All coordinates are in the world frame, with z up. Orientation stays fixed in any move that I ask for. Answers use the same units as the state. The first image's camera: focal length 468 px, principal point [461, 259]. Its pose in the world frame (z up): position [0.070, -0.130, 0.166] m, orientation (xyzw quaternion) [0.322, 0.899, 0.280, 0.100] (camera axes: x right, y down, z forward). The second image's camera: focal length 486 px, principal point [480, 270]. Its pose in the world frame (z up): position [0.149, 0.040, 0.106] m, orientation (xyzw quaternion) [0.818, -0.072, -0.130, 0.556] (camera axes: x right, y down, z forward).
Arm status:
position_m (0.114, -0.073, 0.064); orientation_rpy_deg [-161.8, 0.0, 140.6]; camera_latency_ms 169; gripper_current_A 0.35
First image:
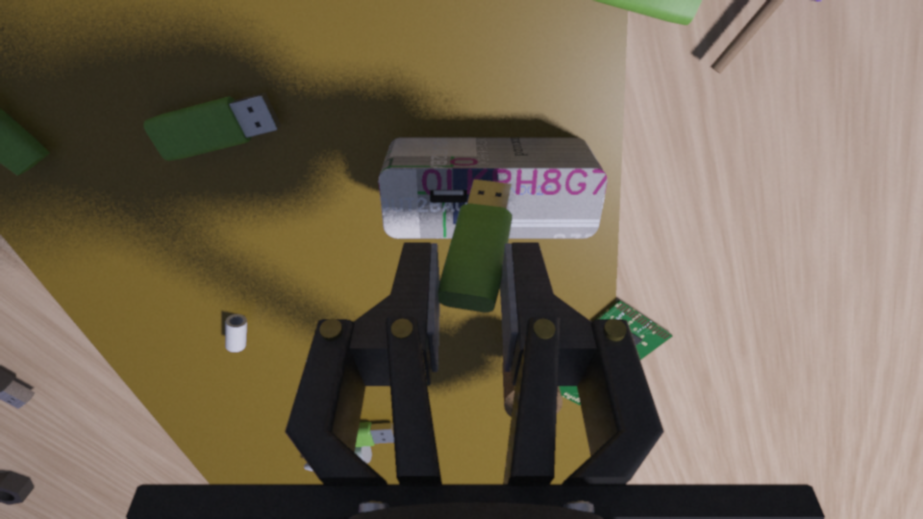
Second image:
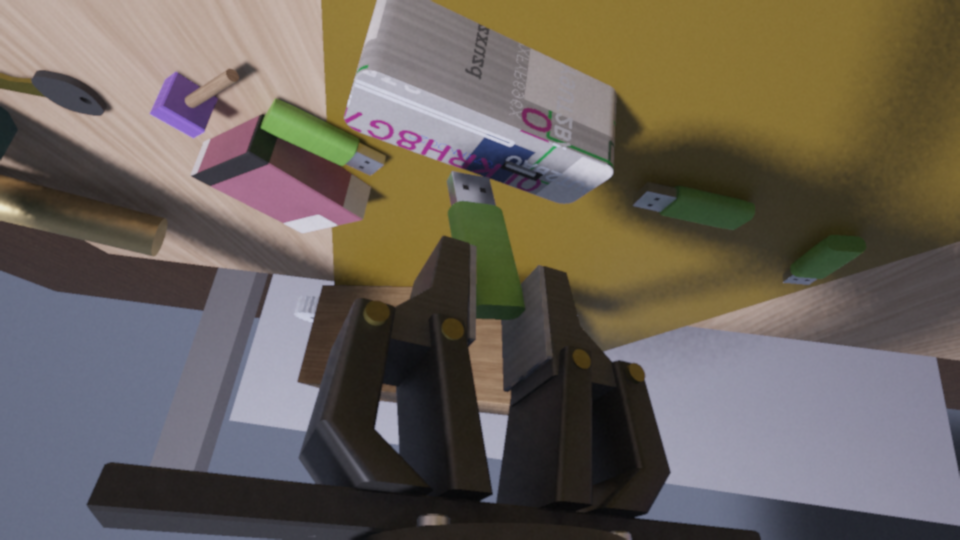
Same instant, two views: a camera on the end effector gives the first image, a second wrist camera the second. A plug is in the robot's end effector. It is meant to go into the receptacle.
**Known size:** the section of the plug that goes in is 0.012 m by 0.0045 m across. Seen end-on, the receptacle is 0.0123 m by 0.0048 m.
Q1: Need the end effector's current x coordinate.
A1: 0.114
